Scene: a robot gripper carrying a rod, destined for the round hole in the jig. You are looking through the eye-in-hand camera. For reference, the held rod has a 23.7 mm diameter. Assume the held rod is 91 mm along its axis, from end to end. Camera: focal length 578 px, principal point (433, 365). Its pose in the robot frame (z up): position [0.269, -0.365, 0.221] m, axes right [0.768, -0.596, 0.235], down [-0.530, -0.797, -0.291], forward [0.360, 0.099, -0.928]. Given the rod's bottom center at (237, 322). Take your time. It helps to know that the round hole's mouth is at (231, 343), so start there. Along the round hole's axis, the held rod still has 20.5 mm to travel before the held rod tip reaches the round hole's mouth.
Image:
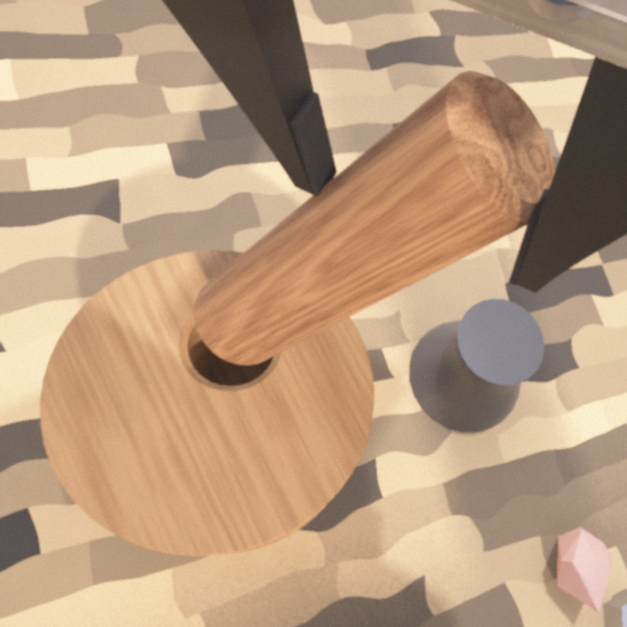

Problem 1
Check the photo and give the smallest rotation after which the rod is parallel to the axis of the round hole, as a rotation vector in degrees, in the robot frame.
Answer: [-17, -24, 0]
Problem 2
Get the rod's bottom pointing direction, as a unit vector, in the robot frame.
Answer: [-0.40, 0.28, -0.87]
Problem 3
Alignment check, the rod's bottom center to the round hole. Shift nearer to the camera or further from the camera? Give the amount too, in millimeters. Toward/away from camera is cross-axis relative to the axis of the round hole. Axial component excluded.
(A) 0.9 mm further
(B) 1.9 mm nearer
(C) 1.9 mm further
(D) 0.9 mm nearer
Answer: C
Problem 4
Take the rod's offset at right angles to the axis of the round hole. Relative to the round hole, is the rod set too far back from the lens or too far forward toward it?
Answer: Too far forward toward the lens, 1.9 mm.
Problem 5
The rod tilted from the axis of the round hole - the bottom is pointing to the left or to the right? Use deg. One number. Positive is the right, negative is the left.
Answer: -28
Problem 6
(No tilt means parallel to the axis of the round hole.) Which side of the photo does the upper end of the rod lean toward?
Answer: The right.
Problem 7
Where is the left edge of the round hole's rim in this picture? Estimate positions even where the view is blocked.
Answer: (187, 352)
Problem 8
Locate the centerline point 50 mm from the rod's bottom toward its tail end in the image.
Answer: (351, 246)
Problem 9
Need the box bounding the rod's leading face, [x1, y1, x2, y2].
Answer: [198, 285, 272, 358]
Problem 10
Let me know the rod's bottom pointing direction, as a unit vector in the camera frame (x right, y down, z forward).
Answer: [-0.68, 0.24, 0.69]
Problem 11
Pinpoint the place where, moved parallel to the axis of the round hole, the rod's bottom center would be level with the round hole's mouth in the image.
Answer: (243, 347)
